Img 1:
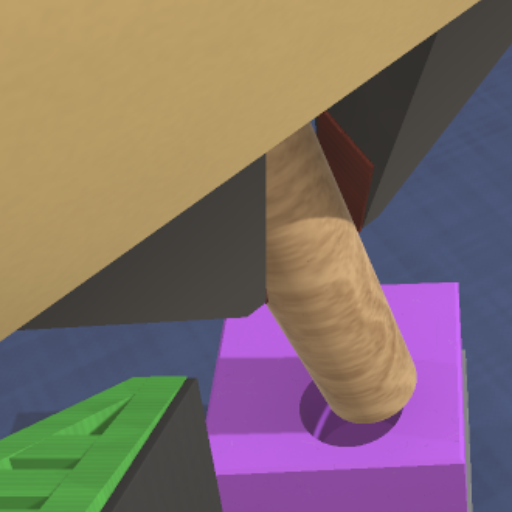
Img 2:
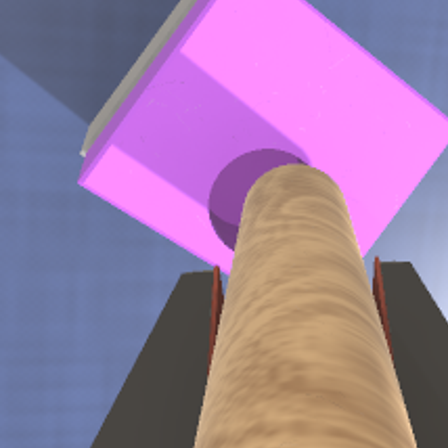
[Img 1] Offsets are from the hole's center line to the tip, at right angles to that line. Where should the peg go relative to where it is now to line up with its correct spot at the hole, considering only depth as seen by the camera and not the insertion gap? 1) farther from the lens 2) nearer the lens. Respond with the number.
2

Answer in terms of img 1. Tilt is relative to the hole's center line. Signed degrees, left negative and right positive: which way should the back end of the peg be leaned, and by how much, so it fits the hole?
+10°

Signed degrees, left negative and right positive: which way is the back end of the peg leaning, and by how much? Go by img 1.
-10°

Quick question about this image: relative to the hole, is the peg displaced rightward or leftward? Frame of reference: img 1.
It's displaced rightward.

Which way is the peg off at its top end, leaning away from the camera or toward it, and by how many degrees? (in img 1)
Toward the camera, 4°

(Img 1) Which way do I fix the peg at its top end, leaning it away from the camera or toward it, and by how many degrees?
Away from the camera, 4°

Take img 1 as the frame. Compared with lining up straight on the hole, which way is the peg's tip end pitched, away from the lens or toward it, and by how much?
Away from the lens, 4°
